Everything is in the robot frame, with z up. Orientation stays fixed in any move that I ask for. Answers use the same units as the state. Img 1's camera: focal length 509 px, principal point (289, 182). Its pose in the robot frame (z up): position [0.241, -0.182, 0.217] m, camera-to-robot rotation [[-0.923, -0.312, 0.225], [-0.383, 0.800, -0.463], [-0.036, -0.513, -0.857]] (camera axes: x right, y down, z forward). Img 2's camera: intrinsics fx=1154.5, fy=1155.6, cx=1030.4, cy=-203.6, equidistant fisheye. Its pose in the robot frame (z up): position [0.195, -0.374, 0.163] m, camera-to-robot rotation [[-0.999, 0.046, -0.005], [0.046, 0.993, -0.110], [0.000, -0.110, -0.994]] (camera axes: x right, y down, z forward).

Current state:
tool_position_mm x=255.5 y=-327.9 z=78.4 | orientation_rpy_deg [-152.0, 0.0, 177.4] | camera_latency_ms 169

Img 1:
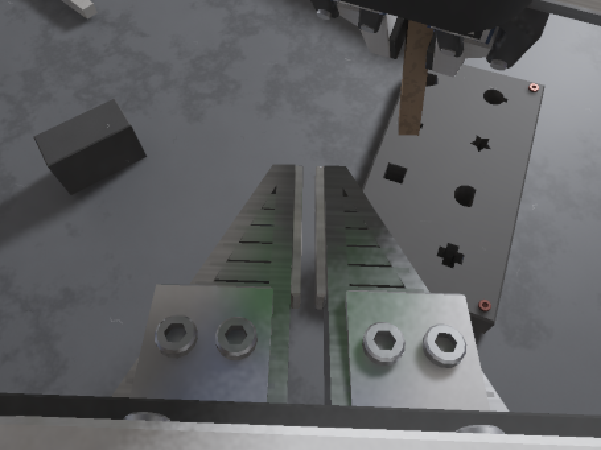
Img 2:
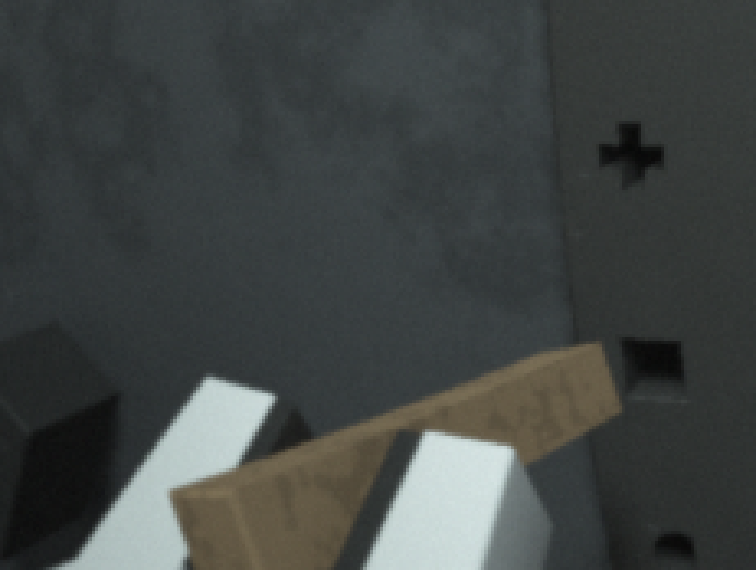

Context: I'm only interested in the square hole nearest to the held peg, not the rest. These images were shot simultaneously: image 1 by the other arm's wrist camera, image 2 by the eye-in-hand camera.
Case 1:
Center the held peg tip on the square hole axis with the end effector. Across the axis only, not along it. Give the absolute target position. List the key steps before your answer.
Now at x=255.5 y=-327.9 z=78.4
Move by x=-0.1 y=7.8 z=0.0
x: 255.5 - 0.1 = 255.4
y: -327.9 + 7.8 = -320.1
z: 78.4 + 0.0 = 78.4
=> x=255.4 y=-320.1 z=78.4
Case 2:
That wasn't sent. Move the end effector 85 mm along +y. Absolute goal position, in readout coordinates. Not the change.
x=255.5 y=-242.9 z=78.4
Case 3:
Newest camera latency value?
169 ms
